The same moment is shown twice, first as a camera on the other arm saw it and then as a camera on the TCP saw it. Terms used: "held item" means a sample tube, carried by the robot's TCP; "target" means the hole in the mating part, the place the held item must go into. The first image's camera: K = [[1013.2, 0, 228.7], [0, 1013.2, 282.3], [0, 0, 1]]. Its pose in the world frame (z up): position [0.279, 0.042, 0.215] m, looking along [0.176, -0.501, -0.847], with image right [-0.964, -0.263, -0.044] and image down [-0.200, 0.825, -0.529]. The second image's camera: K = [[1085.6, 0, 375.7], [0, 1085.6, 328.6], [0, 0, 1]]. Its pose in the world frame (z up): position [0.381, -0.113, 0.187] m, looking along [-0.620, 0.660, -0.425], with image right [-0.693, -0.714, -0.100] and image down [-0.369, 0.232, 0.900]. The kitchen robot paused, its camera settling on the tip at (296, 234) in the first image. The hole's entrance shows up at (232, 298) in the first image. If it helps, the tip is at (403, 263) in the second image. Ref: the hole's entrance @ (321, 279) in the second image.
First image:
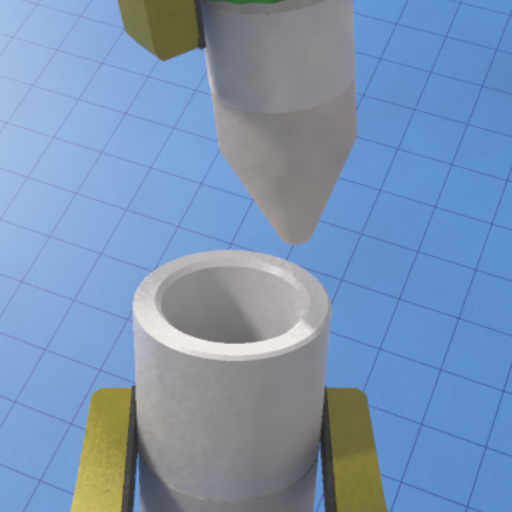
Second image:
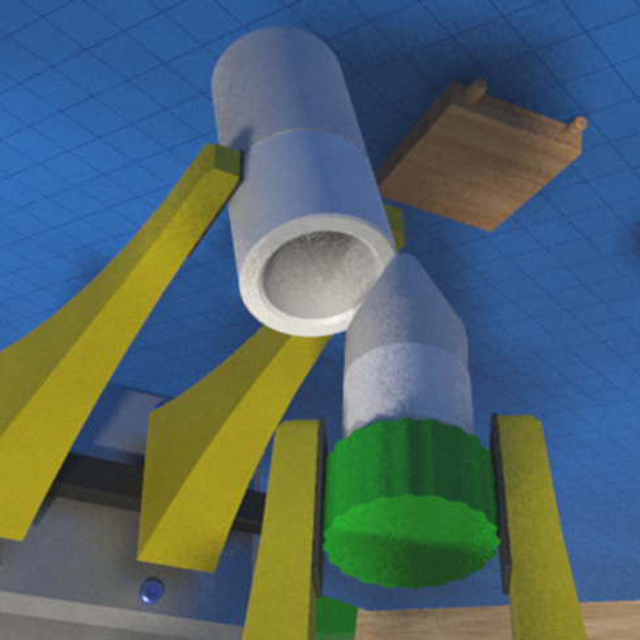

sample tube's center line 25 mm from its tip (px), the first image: (278, 37)
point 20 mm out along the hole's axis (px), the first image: (237, 130)
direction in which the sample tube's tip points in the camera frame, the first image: [0.11, 0.76, 0.64]
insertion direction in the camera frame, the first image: [-0.02, 0.85, 0.53]
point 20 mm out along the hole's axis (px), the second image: (345, 386)
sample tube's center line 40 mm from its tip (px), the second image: (410, 523)
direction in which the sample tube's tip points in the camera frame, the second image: [0.00, -0.73, 0.68]
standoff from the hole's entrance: 3.3 mm
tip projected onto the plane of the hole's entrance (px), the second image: (398, 248)
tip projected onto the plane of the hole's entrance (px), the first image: (294, 259)
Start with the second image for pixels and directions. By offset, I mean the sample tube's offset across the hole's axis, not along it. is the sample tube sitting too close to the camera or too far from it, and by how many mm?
too close to the camera, 1.9 mm
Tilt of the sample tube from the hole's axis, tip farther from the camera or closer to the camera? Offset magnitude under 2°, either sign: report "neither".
neither
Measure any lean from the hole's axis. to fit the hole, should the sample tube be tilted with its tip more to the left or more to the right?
left
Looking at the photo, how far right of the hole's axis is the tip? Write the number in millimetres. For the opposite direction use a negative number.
11.2
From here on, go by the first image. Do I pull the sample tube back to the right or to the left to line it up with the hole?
left
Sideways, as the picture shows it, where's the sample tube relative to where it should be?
Too far right
